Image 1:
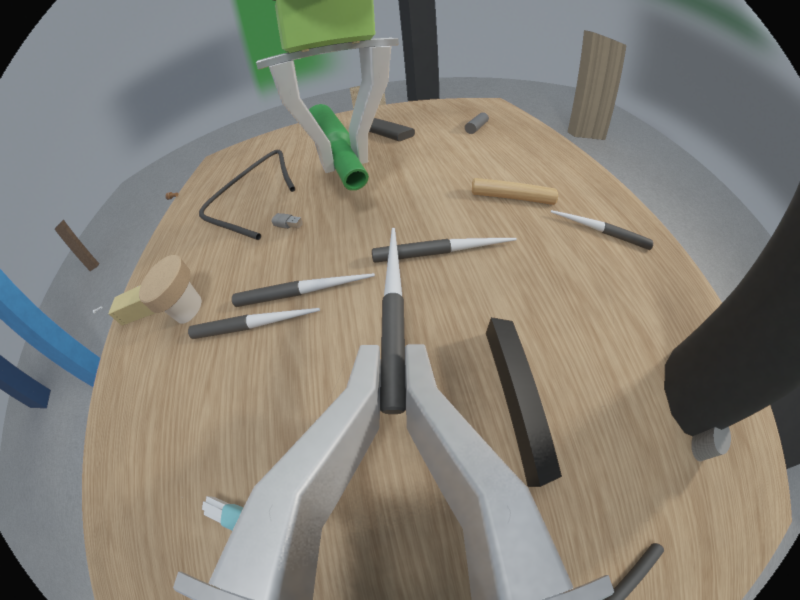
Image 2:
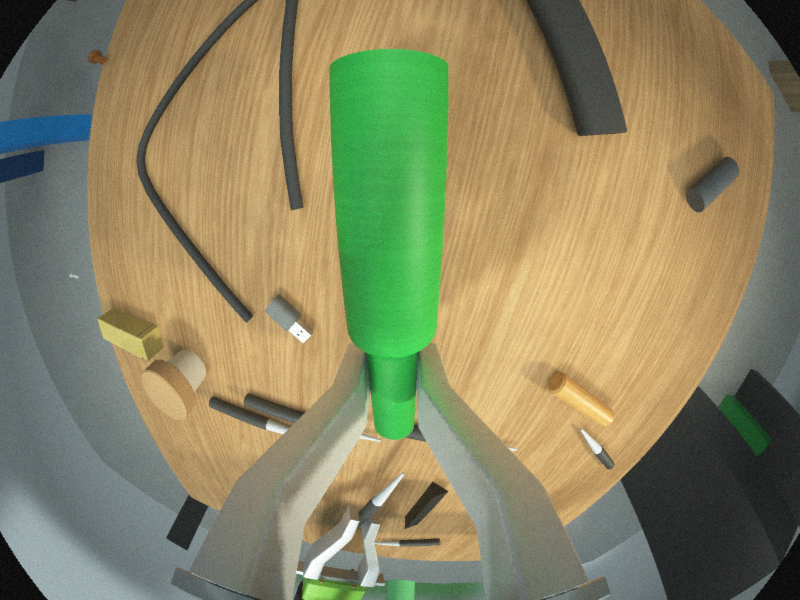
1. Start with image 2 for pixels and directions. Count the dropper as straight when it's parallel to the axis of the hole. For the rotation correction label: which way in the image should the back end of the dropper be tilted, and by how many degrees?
Right, 23°
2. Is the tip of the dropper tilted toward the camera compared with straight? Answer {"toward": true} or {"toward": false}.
{"toward": false}
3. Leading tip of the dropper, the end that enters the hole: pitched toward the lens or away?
Away
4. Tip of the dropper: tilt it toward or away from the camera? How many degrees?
Toward, 5°
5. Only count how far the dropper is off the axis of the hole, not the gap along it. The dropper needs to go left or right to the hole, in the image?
Left
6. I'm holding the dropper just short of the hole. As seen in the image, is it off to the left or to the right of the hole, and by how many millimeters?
To the right, 5.1 mm
